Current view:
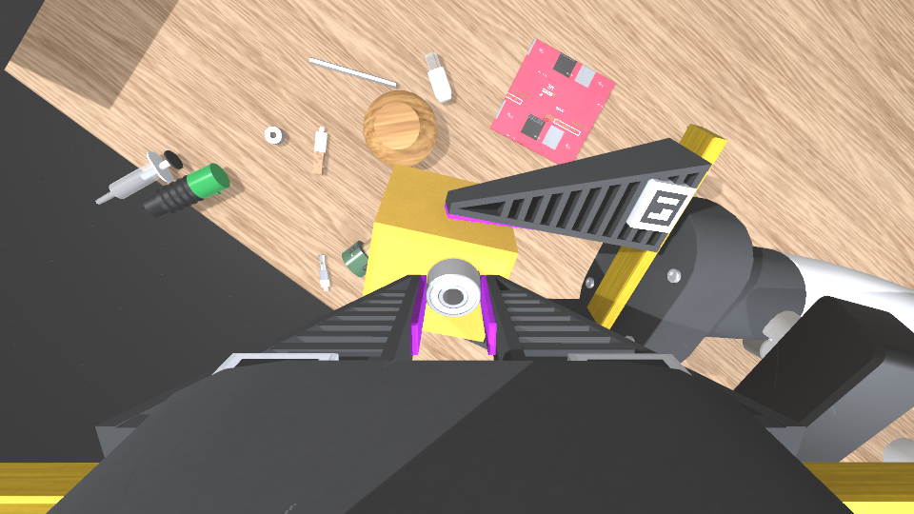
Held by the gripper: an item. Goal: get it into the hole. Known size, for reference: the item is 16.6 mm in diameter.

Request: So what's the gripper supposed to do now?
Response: It's lined up and straight, so guide it straight in.
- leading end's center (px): (453, 280)
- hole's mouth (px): (453, 279)
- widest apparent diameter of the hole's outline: 53 px
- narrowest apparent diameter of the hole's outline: 43 px
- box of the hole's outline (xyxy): [427, 257, 480, 299]
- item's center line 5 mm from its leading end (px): (453, 290)
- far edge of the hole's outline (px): (453, 300)
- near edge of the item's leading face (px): (454, 258)
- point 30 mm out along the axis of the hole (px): (452, 350)
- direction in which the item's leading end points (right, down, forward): [0.01, -0.56, 0.83]
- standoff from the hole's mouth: 0.5 mm
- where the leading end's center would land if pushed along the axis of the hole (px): (453, 279)
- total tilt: 0°
